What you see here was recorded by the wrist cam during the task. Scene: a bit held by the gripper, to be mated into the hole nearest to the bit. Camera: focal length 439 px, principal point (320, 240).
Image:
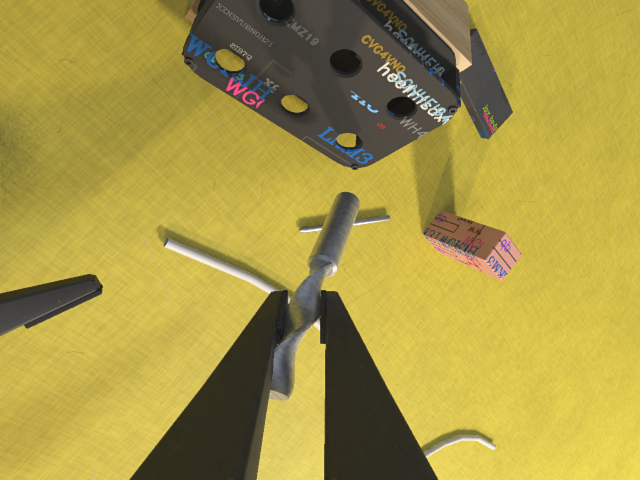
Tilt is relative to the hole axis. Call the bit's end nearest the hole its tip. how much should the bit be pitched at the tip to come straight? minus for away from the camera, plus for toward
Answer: +20°
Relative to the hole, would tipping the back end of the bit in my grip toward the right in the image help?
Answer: Yes
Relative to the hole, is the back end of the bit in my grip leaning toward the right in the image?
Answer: No
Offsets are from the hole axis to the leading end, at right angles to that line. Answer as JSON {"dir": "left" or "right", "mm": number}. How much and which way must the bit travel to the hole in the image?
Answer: {"dir": "left", "mm": 2.8}
